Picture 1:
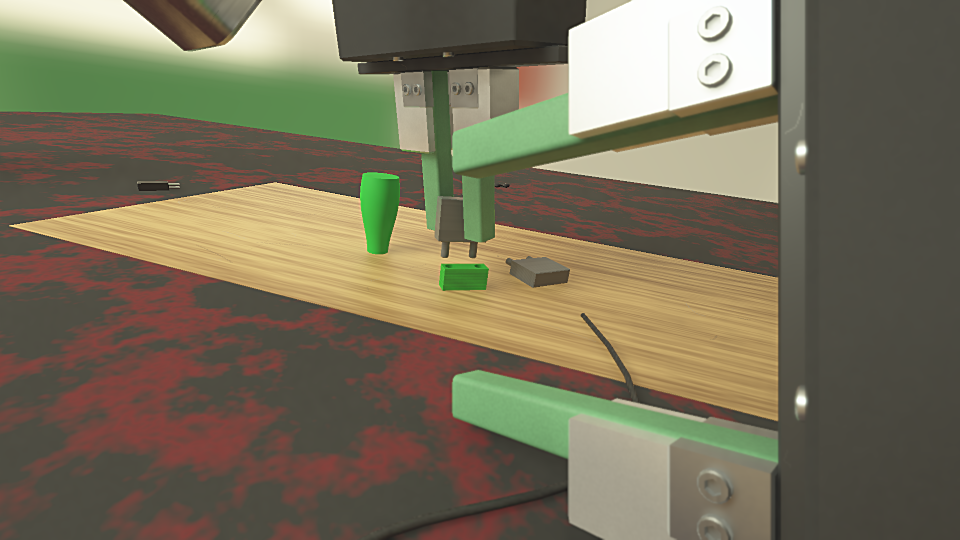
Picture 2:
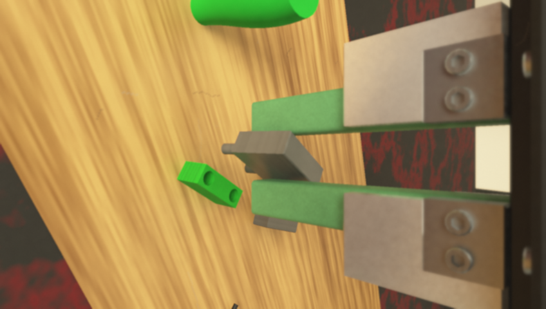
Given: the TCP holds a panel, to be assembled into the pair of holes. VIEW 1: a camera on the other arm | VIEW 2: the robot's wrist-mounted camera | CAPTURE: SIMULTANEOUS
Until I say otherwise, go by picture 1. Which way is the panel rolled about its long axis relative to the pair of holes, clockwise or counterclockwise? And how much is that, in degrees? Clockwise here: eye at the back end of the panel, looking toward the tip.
0 degrees

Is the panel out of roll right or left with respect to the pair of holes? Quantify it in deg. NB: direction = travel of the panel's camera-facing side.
0 degrees

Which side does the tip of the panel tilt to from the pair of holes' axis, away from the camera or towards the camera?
towards

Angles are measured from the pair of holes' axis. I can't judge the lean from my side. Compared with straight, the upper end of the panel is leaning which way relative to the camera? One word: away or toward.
away

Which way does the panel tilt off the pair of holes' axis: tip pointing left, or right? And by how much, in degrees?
right, 1 degree

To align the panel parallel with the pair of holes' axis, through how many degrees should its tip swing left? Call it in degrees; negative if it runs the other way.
1

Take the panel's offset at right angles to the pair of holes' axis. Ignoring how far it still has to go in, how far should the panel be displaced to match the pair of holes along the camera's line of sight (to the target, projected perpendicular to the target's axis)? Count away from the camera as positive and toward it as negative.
-12.9 mm

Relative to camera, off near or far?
Far

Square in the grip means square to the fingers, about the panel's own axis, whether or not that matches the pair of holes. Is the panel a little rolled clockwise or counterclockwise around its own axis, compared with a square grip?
clockwise
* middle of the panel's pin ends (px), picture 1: (458, 257)
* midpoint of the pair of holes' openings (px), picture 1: (465, 266)
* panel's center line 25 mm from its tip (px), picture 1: (462, 214)
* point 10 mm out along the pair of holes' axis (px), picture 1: (467, 248)
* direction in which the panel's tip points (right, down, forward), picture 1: [-0.11, 0.95, 0.29]
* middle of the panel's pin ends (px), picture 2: (235, 158)
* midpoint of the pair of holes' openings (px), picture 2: (221, 187)
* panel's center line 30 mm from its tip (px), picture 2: (296, 161)
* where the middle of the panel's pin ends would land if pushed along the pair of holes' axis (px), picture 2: (235, 158)
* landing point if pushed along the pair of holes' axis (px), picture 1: (458, 257)
